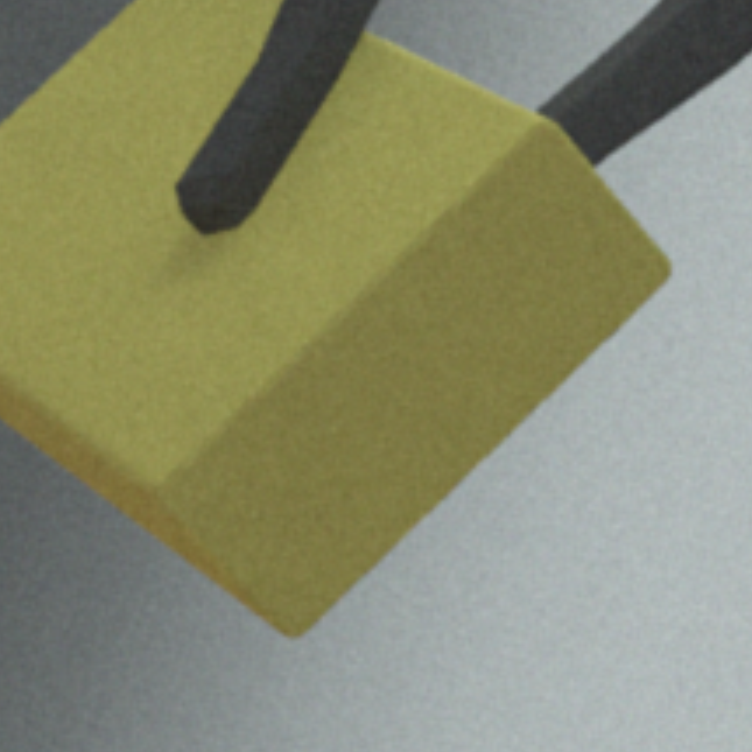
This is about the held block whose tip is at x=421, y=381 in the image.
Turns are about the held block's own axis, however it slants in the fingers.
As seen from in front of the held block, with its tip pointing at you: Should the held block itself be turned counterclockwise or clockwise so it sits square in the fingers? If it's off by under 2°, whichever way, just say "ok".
ok

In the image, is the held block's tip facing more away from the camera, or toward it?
toward

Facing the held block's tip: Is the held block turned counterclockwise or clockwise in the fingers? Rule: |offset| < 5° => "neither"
neither
